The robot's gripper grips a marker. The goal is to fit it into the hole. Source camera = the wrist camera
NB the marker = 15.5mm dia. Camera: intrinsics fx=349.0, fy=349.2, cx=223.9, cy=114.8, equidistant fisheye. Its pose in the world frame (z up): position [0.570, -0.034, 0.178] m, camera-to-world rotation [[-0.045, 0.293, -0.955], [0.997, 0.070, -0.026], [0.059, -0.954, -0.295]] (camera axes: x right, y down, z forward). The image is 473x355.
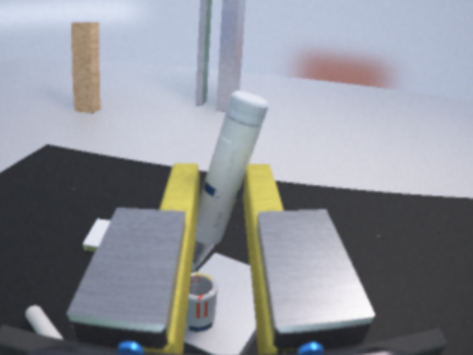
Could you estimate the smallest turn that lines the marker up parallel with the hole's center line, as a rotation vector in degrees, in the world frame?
[13, 0, 0]
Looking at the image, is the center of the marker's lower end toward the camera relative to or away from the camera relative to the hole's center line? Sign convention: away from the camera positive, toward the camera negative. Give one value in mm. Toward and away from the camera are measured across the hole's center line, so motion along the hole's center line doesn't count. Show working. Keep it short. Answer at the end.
Bottom at (193, 269), hole at (197, 285)
Gap along the axis ≈ 12.0 mm
Pushed straight in, it lands at (193, 285)
Its miss has a component of 1.0 px toward the camera
Scale that way ≈ 1.3 px/mm
Offset = 1.0 / 1.3 = 0.8 mm
Final answer: -0.8
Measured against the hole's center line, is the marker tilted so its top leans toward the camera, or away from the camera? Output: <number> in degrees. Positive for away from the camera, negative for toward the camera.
-1
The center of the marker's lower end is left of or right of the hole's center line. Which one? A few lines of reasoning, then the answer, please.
Bottom at (193, 269), hole at (197, 285)
Gap along the axis ≈ 12.0 mm
Pushed straight in, it lands at (193, 285)
Its miss has a component of 4.6 px left
Scale that way ≈ 1.91 px/mm
Offset = 4.6 / 1.91 = 2.4 mm
Final answer: left
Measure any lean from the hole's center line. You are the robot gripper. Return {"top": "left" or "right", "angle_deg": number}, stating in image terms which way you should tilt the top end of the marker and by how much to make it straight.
{"top": "left", "angle_deg": 13}
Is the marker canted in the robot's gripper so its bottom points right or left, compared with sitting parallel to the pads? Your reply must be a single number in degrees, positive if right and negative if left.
-16
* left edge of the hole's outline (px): (182, 284)
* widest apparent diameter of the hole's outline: 30 px
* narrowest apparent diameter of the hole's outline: 21 px
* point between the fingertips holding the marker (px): (221, 182)
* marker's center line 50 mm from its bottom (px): (220, 189)
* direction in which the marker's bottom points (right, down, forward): [-0.28, 0.91, 0.29]
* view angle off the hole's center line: 45 degrees
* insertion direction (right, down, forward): [-0.06, 0.95, 0.30]
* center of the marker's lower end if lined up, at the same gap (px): (198, 268)
